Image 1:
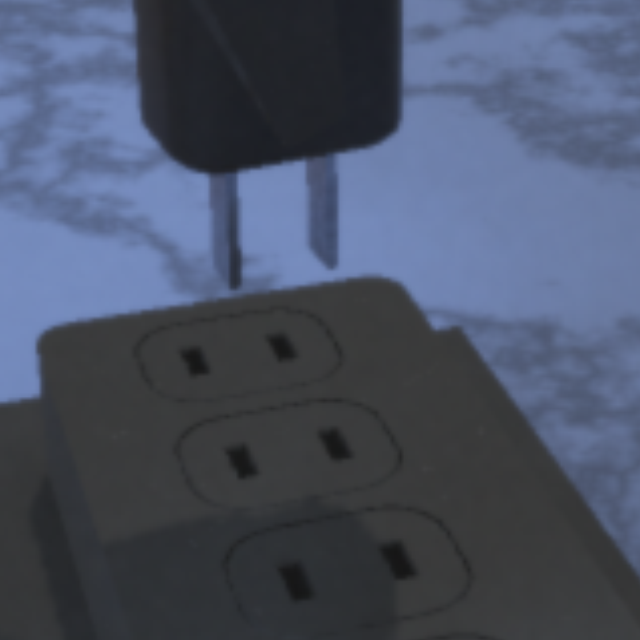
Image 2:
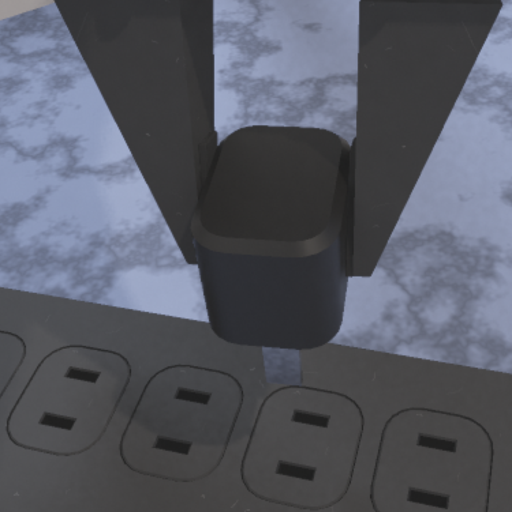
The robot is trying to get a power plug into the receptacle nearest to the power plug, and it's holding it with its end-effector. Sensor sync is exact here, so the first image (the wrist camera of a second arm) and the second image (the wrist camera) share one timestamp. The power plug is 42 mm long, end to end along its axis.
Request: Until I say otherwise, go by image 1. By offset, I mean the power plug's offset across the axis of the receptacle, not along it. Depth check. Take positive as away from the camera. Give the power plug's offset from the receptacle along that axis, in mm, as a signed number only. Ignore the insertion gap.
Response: -2

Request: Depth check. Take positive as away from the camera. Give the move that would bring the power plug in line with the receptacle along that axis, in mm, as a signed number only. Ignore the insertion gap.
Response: +2

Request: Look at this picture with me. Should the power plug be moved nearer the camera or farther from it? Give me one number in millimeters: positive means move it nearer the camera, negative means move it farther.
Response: -2 mm

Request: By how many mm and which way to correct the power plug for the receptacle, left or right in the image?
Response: 1 mm right

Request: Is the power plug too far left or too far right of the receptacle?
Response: left

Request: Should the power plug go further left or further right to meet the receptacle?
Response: right

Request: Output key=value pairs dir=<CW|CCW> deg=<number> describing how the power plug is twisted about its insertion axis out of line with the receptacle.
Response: dir=CCW deg=6
